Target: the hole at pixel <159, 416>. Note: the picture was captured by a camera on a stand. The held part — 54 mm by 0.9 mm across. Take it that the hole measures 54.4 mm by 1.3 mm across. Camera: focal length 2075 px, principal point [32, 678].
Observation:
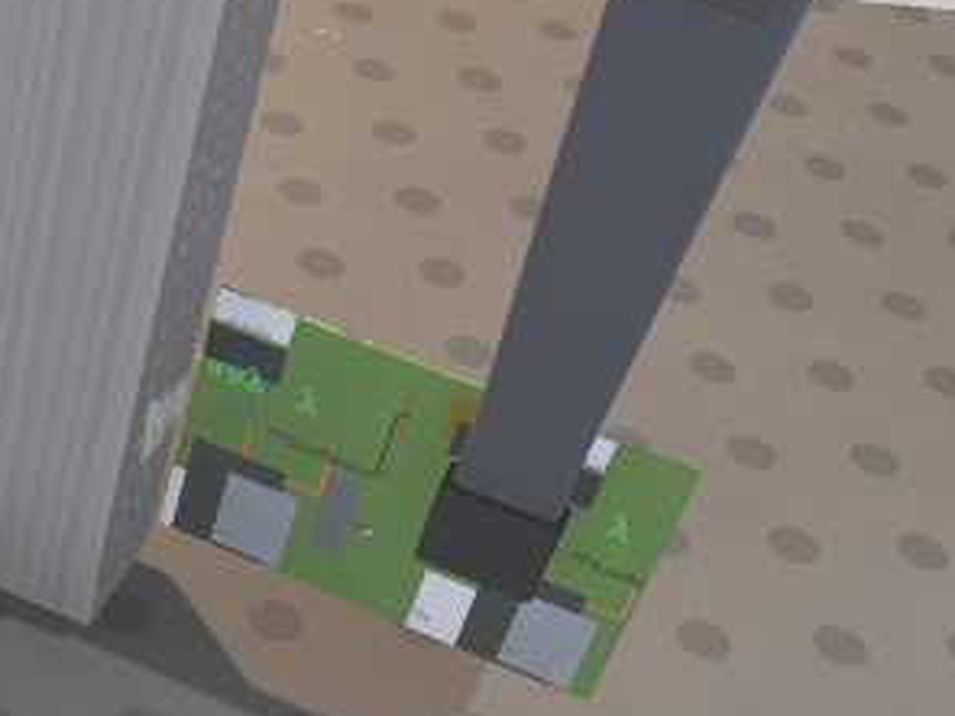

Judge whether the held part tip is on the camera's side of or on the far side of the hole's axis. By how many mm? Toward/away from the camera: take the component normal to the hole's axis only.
Can't tell exactly from this view: probably between 6.0 mm to the camera's side and 8.0 mm to the far side. I'd look again from closer, or from another side.
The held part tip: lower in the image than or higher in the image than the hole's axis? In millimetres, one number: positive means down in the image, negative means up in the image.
-3.3
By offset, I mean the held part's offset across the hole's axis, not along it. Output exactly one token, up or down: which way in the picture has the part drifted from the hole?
up
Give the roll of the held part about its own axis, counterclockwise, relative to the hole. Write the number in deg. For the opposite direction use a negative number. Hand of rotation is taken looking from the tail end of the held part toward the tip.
-1.9
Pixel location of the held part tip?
[188, 408]
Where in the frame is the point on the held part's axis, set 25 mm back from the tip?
[316, 460]
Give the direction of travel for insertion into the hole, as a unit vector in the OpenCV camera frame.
[-0.90, -0.39, 0.20]
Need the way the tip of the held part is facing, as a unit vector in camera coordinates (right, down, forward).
[-0.90, -0.40, 0.20]
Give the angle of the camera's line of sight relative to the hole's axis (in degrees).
79.1
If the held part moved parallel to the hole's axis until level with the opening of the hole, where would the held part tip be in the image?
[170, 401]
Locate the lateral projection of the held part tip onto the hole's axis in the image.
[177, 424]
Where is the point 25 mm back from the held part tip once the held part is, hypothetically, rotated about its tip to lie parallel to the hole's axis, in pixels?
[316, 460]
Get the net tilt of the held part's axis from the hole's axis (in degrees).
0.4
